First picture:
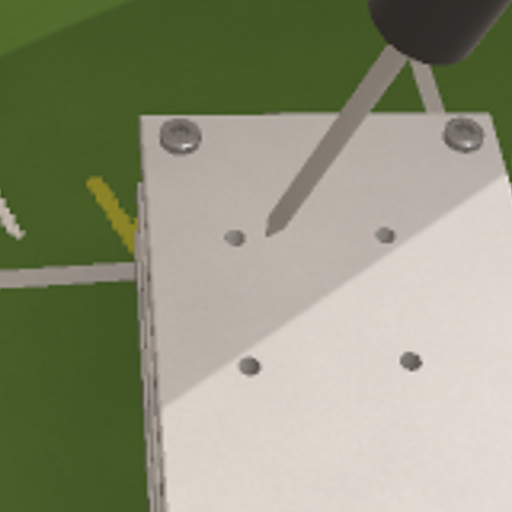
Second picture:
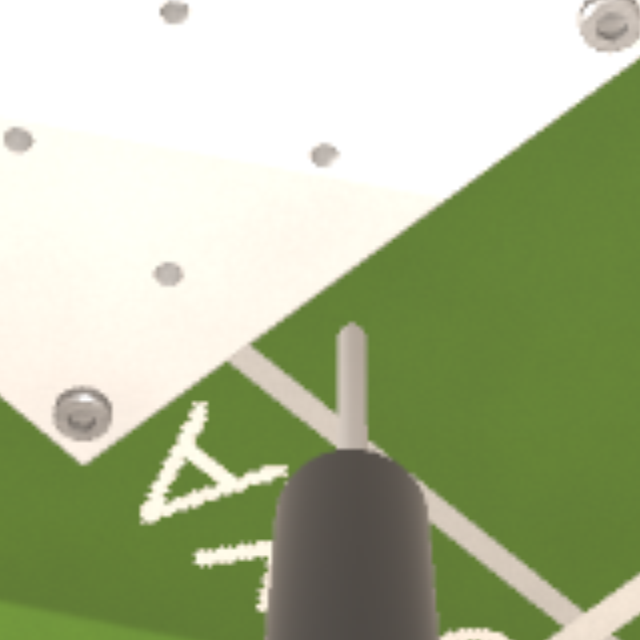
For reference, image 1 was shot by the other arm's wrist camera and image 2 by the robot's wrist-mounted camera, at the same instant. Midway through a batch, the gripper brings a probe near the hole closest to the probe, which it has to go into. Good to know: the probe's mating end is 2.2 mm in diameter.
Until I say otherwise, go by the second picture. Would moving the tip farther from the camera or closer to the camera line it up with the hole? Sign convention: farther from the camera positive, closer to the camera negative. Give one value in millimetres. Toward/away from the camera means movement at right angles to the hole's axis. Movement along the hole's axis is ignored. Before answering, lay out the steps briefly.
The second picture: tip at (351, 324), hole at (325, 155)
The first picture: tip at (267, 235), hole at (249, 366)
Let g be the gap along the axis, d the offset away from the second picture's camera, and s the offset to the right in the second picture
s ≈ 2.6 mm
In the second picture it looks 14.3 mm out along the axis: 0.52 g + 0.86 d - 0.01 s = 14.3
In the first picture it looks -0.4 mm across the axis (right is positive): -0.87 d - 0.49 s = -0.4
Solving: g = 29.2 mm, d = -1.0 mm
=> 1.0
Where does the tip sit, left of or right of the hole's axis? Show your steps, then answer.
Tip at (351, 324), hole at (325, 155)
Gap along the axis ≈ 29.5 mm
Pushed straight in, it lands at (351, 146)
Its miss has a component of 26.6 px right
Scale that way ≈ 10.3 px/mm
Offset = 26.6 / 10.3 = 2.6 mm
=> Right
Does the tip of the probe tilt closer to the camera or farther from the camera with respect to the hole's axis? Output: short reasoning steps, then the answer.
If it were straight, the probe would be seen about 36° from end-on
It's seen about 19° from end-on
Its tail end leans 36 - 19 = 17° closer to the camera, so its tip points farther from the camera
=> Farther
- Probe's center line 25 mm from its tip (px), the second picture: (351, 433)
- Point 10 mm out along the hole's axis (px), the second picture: (323, 211)
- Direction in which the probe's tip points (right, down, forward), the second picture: [0.00, -0.19, 0.98]
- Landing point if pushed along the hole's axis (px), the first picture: (243, 384)
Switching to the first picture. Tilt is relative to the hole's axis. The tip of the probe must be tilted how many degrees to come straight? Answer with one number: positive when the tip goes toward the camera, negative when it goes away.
+8°
